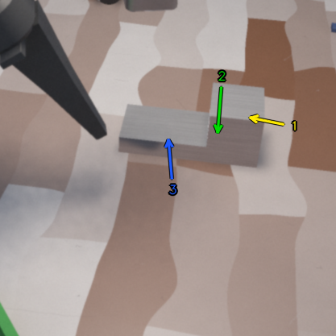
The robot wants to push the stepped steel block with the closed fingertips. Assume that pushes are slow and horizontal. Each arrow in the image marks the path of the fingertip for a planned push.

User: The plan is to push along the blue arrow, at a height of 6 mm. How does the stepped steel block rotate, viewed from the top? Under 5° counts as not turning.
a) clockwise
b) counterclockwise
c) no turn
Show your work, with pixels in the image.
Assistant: The push goes from (171, 178) to (168, 140).
In the image, it goes mostly up.
The center of mass is at (208, 127). Projected to the push's height, it's at (207, 139).
The push's line passes left of the center of mass.
Pushing up, left of the center of mass, turns it clockwise.
Answer: a
